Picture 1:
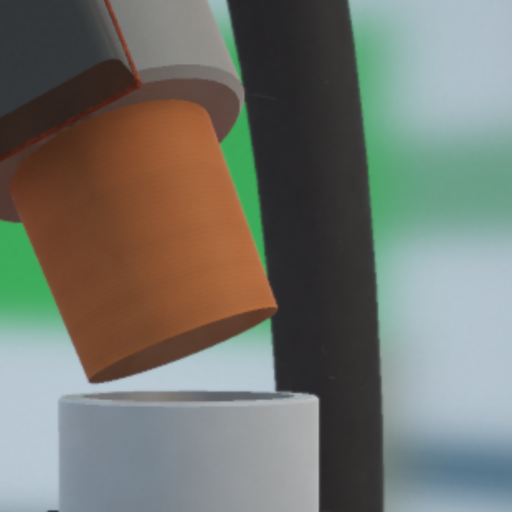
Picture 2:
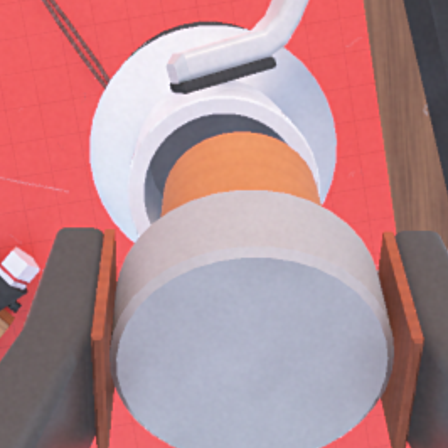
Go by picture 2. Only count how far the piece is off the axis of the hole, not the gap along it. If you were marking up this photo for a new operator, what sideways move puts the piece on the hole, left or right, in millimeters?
Left, 2 mm
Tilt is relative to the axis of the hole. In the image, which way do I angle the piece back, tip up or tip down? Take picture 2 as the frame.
Tip down
